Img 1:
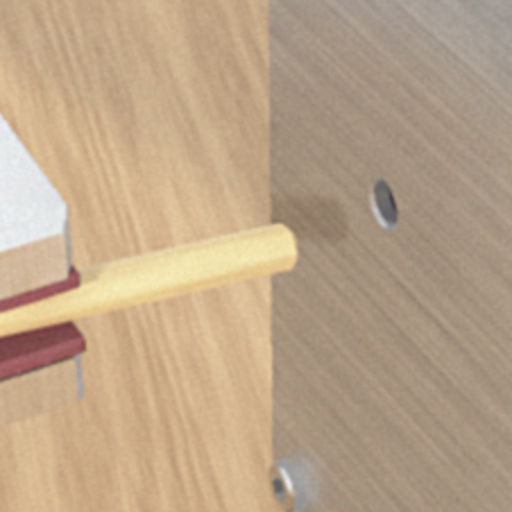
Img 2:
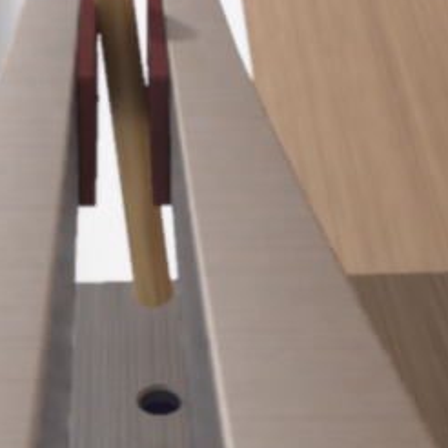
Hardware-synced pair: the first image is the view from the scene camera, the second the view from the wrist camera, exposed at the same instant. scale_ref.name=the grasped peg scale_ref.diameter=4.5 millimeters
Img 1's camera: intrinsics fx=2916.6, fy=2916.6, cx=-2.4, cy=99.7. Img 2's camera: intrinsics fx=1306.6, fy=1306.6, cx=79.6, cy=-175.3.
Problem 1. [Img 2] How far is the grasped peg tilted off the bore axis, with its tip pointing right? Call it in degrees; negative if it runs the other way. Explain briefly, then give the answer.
Tip at (154, 300)
30 mm back along its center line: (122, 60)
If it were straight, that would be at (144, 59)
The difference has a component of 21.8 px left
At about 9.0 px/mm, that's 21.8 / 9.0 = 2.4 mm
Its rear end leans asin(2.4 / 30) = 5° that way, so its tip points right
Answer: 5
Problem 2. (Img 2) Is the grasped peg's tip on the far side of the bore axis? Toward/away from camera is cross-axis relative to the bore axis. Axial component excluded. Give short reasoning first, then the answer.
Img 2: tip at (154, 300), bore at (159, 399)
Img 1: tip at (290, 245), bore at (382, 203)
Let g be the gap along the axis, d the offset away from img 2's camera, and s the offset to the right in img 2
s ≈ -0.1 mm
In img 2 it looks 10.5 mm out along the axis: 0.8 g + 0.59 d = 10.5
In img 1 it looks 9.5 mm out along the axis: 0.91 g - 0.33 d + 0.25 s = 9.5
Solving: g = 11.3 mm, d = 2.4 mm
Answer: yes
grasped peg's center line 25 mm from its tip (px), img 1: (50, 299)
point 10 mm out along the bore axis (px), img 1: (291, 230)
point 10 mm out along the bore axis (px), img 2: (156, 323)
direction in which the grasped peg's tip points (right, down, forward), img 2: [0.13, 0.97, 0.21]
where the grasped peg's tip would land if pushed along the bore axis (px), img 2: (158, 386)
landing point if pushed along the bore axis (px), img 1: (395, 214)
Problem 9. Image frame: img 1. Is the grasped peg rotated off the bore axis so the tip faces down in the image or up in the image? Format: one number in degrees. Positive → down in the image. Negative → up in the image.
4
